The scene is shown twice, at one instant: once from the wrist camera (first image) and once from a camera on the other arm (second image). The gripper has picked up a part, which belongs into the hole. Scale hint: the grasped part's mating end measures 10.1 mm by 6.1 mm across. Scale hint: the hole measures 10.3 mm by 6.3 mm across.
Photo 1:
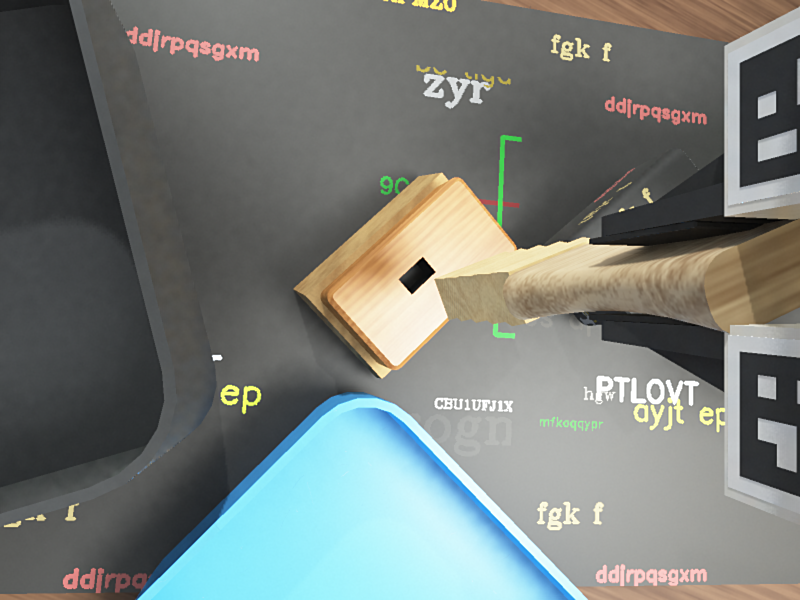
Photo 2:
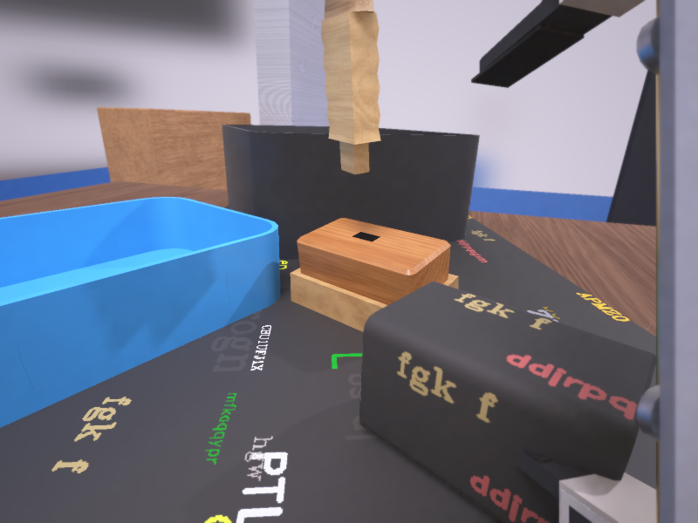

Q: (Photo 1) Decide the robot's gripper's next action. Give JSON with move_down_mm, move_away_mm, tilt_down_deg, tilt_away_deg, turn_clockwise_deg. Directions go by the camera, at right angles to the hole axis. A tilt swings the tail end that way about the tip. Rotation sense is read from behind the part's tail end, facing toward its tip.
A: {"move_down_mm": -4.1, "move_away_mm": -2.3, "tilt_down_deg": 0, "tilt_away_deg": 0, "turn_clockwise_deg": -22}
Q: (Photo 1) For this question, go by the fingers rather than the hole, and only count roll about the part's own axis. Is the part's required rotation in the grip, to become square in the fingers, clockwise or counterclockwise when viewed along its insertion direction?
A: Clockwise
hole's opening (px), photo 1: [417, 275]
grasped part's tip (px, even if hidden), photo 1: [459, 286]
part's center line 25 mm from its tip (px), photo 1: [502, 283]
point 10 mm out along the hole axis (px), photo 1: [427, 274]
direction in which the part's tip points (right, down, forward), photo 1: [-0.27, 0.00, 0.96]
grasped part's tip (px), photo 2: [355, 171]
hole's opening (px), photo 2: [366, 236]
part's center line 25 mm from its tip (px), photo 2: [351, 97]
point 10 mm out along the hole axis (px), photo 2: [365, 213]
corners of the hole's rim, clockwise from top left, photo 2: [351, 236], [360, 231], [381, 236], [372, 241]
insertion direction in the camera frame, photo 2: [0.05, 0.89, 0.44]
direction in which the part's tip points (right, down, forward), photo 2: [0.05, 0.89, 0.44]
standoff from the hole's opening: 27.7 mm
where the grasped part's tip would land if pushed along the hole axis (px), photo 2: [358, 240]
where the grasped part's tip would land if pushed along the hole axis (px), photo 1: [426, 288]
